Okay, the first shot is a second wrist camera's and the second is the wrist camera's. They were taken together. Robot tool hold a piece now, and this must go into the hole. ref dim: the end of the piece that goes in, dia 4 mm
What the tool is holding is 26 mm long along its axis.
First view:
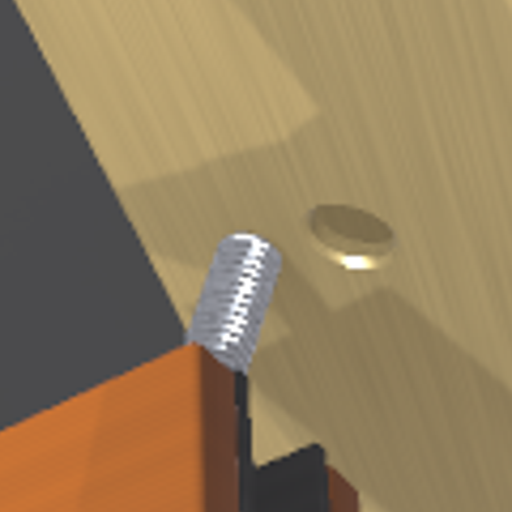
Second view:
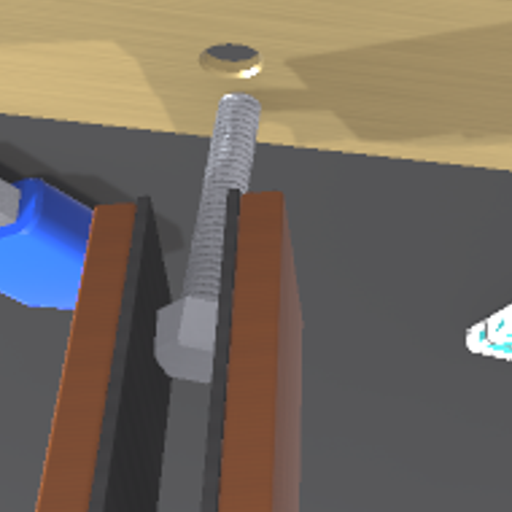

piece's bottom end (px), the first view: [249, 254]
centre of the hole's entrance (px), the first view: [350, 236]
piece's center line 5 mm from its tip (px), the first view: [228, 318]
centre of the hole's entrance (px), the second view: [231, 61]
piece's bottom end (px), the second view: [240, 104]
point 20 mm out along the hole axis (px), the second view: [217, 276]
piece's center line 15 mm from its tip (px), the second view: [214, 248]
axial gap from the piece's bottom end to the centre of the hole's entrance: 0.4 mm
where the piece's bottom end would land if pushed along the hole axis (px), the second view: [240, 100]
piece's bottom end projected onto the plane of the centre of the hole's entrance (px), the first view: [251, 249]

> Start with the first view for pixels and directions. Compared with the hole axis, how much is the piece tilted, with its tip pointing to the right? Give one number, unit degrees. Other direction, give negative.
-2

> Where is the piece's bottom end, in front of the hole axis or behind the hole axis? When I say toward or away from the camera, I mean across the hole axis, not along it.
behind

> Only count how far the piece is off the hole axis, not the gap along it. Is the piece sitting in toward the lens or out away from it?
out

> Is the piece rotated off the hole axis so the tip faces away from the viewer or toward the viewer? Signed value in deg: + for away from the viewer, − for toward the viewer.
8
